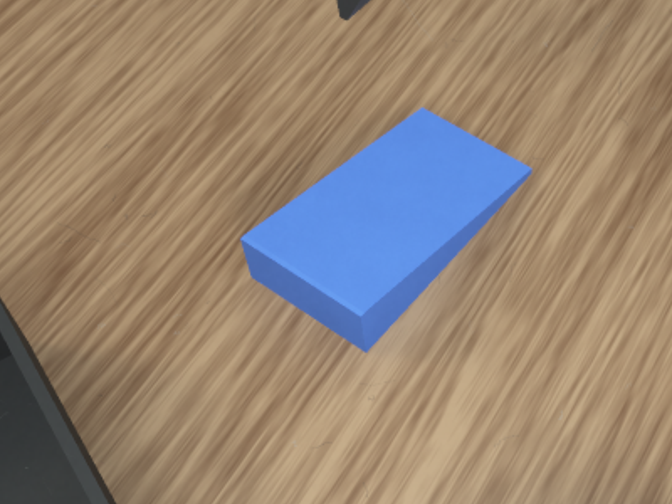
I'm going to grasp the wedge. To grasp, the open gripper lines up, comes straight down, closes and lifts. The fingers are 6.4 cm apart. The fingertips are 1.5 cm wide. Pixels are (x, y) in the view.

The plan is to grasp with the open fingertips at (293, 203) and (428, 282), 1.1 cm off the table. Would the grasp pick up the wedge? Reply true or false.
true
